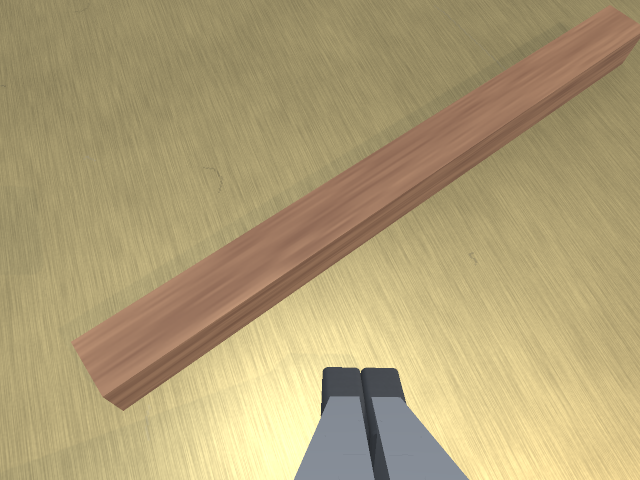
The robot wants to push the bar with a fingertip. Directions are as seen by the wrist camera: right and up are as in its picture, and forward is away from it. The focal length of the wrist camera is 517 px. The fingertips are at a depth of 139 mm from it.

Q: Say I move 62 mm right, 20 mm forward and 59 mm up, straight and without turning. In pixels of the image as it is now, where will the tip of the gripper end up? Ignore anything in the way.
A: (555, 183)

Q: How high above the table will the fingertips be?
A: 22 mm

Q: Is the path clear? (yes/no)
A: yes
